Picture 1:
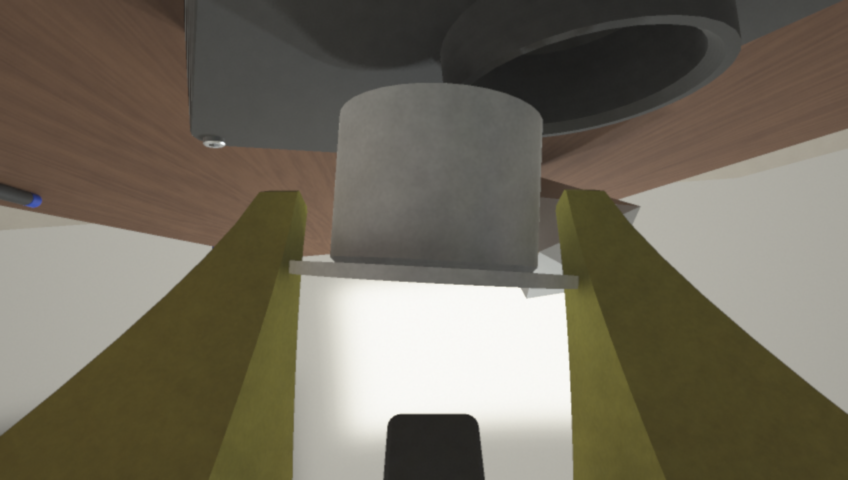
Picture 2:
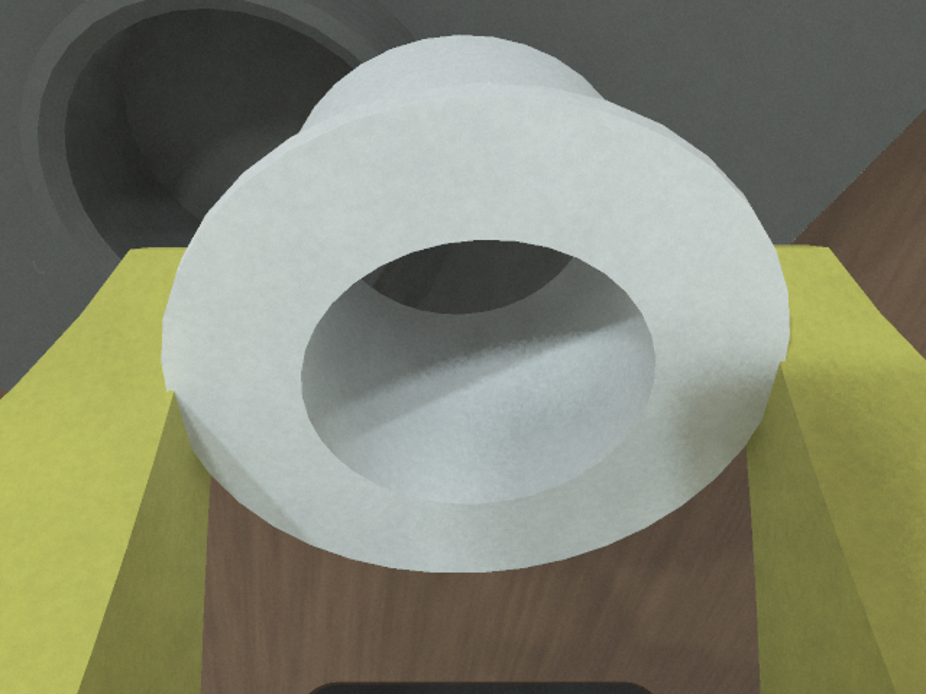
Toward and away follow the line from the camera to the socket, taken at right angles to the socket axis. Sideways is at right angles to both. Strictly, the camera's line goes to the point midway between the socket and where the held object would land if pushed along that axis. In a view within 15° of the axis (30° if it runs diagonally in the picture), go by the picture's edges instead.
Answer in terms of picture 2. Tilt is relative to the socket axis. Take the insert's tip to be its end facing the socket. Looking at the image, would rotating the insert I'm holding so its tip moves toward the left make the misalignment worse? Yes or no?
Yes

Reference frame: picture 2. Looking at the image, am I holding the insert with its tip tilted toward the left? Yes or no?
Yes

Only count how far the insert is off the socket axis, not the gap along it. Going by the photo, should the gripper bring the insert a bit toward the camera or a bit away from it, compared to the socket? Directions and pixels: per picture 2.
A bit away from the camera, 12 mm.

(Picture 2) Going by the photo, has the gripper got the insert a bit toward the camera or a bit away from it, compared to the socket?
A bit toward the camera, 12 mm.

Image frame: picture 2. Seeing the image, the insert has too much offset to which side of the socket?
The right

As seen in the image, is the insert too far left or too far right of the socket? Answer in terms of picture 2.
Too far right

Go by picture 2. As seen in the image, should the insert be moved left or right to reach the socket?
Left
